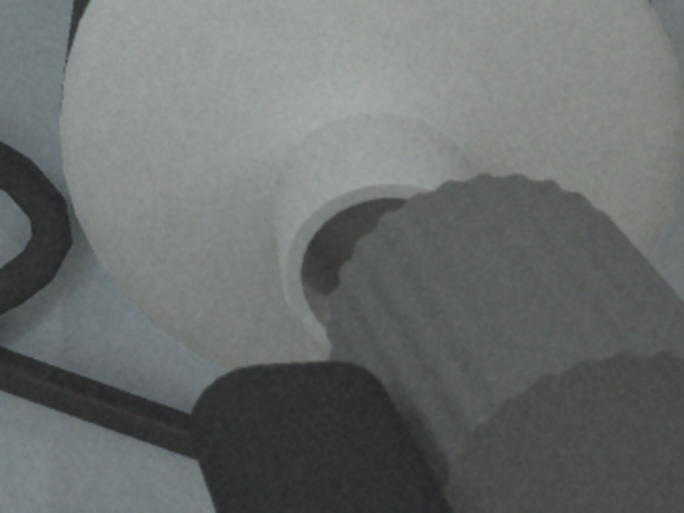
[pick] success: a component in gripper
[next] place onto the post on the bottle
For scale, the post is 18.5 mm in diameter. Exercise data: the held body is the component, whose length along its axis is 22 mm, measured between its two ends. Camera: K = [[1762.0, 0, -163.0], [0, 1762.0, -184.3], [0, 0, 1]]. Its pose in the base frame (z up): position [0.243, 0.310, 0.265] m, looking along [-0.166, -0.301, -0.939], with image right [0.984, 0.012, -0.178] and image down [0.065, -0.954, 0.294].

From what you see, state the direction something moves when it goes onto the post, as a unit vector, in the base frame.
[0.00, 0.00, -1.00]
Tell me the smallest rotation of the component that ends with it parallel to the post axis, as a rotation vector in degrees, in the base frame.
[0, -12, 0]
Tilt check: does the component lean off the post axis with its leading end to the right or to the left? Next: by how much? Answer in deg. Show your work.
Leading end at x=481, y=313
20 mm back along its center line: x=600, y=488
If it were straight, that would be at x=532, y=485
The difference has a component of 66.2 px to the right
At about 16.23 px/mm, that's 66.2 / 16.23 = 4.1 mm
Its tail end leans asin(4.1 / 20) = 12° that way, so its leading end points to the left
So: 12° left
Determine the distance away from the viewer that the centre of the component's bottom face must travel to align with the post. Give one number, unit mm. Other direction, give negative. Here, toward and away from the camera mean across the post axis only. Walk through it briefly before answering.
Leading end at x=481, y=313, post at x=392, y=277
Gap along the axis ≈ 14.7 mm
Pushed straight on, it lands at x=452, y=214
Its miss has a component of 51.7 px toward the viewer
Scale that way ≈ 10.65 px/mm
Offset = 51.7 / 10.65 = 4.9 mm
So: +4.9
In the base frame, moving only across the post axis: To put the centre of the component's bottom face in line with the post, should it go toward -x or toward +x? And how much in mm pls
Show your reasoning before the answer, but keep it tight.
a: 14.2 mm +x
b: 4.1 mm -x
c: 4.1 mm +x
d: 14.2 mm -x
Move to the right ≈ -6.0 mm, along [0.95, 0.32, 0.00]
Move away from the viewer ≈ 4.9 mm, along [0.32, -0.95, 0.00]
x: -6.0 × 0.95 + 4.9 × 0.32 = -4.1 mm
So: b
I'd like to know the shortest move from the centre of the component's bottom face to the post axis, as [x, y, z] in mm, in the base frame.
[-4.1, -6.5, 0.0]
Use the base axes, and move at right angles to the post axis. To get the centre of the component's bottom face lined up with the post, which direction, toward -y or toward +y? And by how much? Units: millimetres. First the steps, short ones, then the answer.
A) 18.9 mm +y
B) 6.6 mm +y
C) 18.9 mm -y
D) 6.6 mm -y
Move to the right ≈ -6.0 mm, along [0.95, 0.32, 0.00]
Move away from the viewer ≈ 4.9 mm, along [0.32, -0.95, 0.00]
y: -6.0 × 0.32 + 4.9 × -0.95 = -6.6 mm
So: D
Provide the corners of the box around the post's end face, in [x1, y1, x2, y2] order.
[281, 180, 506, 371]
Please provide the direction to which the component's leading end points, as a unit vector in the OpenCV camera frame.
[-0.04, -0.30, 0.95]
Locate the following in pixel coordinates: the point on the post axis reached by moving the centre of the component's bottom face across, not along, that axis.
x=415, y=380
